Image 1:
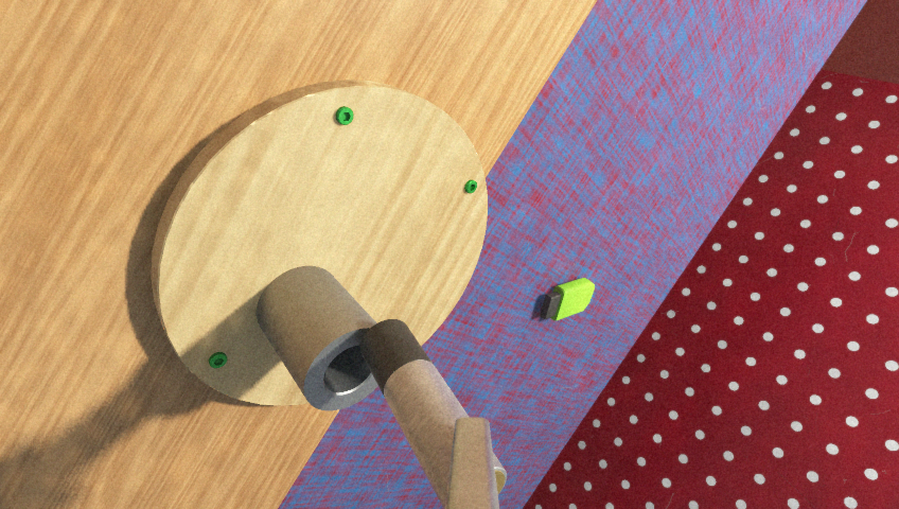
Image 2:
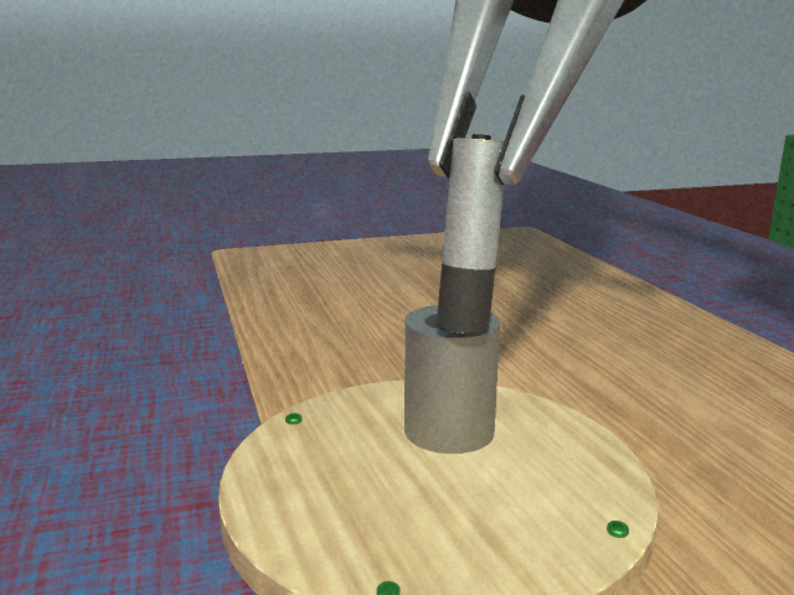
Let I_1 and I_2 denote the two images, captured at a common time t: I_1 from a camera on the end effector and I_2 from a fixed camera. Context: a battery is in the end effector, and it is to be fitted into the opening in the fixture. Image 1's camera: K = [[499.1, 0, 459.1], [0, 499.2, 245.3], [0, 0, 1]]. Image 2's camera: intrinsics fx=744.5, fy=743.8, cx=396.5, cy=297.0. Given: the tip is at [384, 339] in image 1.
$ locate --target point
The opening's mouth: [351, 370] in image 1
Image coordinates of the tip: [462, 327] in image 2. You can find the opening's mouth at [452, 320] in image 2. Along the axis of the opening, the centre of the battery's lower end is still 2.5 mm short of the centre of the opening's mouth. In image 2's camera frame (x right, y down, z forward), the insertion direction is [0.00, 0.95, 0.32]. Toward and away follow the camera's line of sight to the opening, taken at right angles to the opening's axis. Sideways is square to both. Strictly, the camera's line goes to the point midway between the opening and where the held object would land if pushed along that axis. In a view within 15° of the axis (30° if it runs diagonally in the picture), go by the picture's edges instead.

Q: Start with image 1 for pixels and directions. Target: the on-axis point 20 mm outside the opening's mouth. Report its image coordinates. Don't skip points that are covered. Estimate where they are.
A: [389, 418]
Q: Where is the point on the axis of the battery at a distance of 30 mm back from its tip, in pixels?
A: [433, 420]
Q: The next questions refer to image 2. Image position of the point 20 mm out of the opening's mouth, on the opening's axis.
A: [454, 253]
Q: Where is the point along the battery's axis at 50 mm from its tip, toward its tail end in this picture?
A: [481, 139]
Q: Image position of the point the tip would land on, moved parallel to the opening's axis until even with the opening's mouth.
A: [462, 336]
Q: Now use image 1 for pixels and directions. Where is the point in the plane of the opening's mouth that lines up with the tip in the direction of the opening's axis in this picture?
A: [379, 334]
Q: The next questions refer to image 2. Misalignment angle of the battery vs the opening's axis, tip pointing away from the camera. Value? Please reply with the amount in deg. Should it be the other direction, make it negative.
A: -8
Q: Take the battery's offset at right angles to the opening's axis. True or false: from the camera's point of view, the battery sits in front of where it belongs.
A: True
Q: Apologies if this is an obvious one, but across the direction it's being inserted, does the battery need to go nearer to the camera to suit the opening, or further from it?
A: further
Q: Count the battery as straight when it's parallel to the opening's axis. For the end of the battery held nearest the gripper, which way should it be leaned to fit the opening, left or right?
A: left
